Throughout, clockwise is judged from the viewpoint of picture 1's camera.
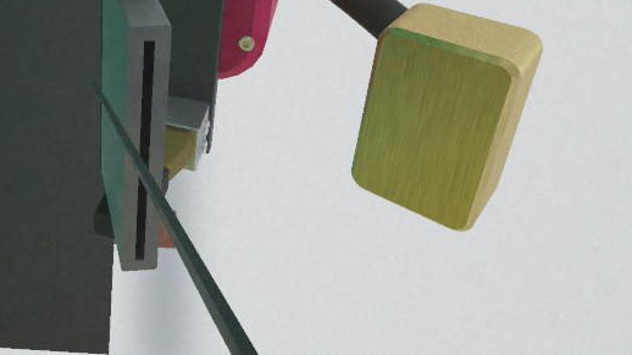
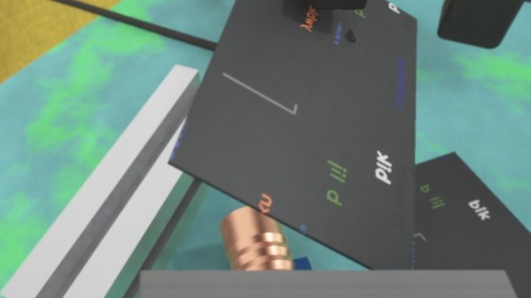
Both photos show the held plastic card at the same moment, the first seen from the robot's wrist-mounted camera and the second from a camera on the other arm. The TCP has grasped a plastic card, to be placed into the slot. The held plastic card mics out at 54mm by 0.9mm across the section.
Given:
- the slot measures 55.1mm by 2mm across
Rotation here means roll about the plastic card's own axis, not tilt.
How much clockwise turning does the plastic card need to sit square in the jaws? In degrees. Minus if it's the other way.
26.6
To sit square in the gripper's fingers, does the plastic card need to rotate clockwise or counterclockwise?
clockwise
